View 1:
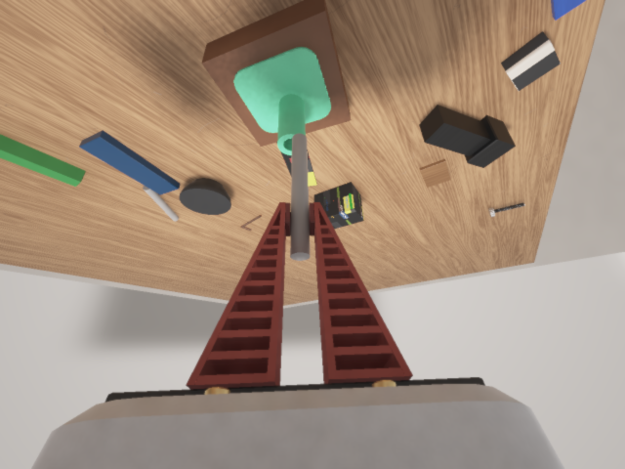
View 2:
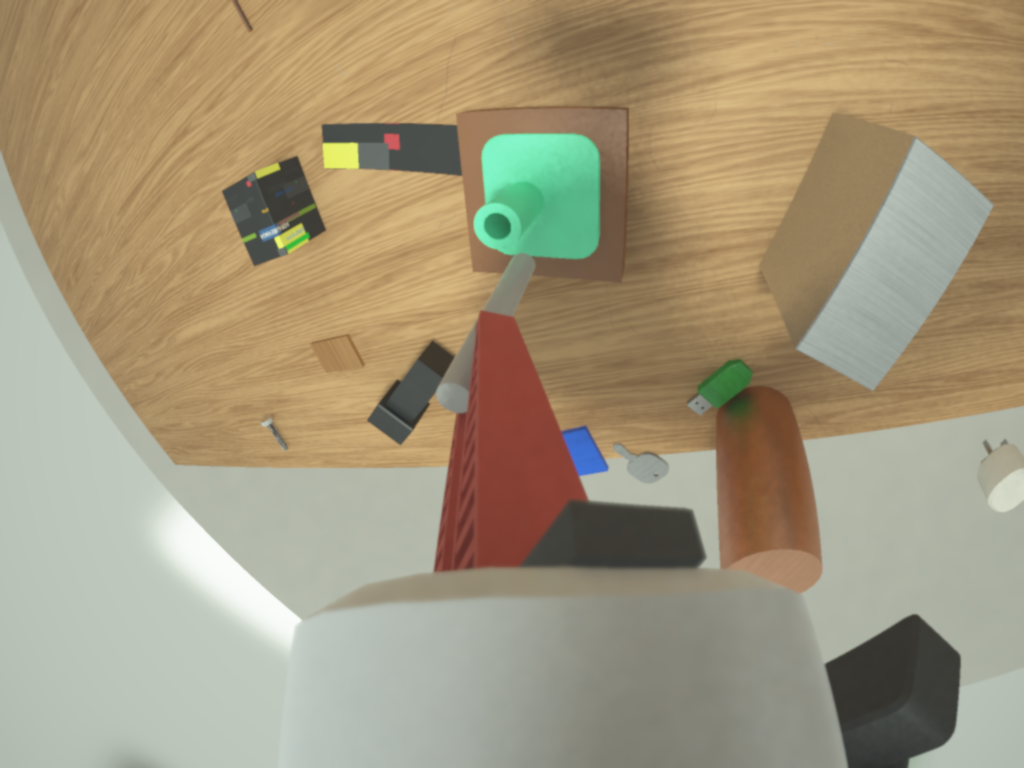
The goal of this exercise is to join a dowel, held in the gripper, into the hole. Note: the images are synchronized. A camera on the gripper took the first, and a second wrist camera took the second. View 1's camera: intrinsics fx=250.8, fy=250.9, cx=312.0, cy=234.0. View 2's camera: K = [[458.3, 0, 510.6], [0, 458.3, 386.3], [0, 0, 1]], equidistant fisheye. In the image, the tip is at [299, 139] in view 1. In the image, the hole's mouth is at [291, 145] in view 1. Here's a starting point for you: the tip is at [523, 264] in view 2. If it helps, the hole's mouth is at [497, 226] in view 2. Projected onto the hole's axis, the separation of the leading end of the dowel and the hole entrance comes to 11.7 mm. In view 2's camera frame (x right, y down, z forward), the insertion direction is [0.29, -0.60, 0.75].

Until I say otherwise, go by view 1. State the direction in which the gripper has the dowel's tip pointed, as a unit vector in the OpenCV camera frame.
[-0.03, -0.87, 0.48]
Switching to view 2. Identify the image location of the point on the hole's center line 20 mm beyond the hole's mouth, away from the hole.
[479, 243]
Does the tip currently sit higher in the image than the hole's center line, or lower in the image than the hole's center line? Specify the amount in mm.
lower, 9.9 mm
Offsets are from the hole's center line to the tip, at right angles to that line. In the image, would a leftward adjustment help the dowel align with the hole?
Yes
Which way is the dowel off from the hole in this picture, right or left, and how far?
Right, 14.0 mm
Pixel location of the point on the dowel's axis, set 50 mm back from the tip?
[486, 334]
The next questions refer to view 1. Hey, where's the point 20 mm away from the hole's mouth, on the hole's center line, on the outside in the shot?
[291, 168]
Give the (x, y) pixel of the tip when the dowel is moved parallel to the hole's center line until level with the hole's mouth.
[299, 126]
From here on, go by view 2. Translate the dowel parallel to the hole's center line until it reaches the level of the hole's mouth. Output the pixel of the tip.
[531, 253]
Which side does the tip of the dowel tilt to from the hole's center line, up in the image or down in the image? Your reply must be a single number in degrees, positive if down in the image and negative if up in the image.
-1
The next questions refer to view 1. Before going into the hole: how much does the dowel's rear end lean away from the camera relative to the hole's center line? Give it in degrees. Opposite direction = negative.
-4
